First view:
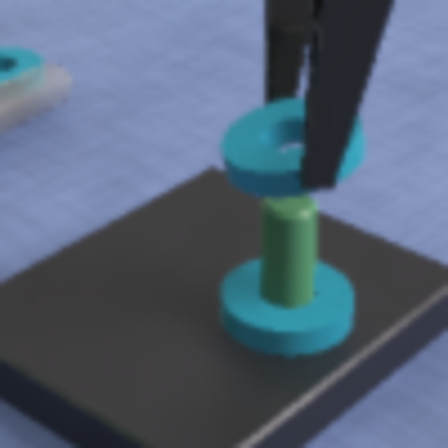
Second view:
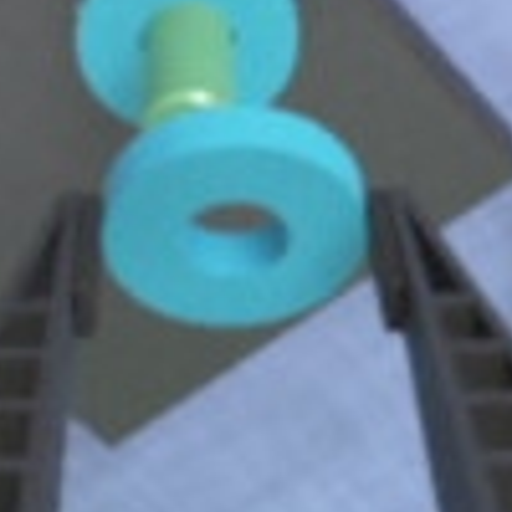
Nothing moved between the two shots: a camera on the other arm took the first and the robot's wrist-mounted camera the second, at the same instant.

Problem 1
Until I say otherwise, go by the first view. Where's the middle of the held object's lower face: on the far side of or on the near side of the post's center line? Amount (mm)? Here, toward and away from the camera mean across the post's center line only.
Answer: Near side, 4.7 mm
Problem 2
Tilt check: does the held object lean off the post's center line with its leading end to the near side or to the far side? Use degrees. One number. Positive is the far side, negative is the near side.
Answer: 3
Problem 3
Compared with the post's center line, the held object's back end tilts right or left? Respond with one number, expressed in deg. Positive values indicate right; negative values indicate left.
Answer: -12
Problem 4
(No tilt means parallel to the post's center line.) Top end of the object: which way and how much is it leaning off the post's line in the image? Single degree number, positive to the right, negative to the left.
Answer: -12°
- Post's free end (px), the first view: (289, 201)
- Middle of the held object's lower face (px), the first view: (295, 159)
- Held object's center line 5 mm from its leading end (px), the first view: (291, 138)
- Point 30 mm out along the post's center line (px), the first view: (293, 71)
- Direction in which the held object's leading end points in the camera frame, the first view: [0.21, 0.87, 0.44]
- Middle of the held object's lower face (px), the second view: (232, 197)
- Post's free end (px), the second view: (188, 136)
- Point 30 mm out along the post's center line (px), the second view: (191, 296)
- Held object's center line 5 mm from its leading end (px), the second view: (234, 231)
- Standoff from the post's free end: 12.6 mm
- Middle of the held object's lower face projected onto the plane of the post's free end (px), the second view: (229, 136)
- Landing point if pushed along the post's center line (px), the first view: (294, 212)
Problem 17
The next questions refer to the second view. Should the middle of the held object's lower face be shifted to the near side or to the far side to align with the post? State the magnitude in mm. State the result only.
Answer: Near side, 0.2 mm
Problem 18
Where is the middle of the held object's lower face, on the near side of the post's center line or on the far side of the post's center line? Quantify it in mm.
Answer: Far side, 0.2 mm
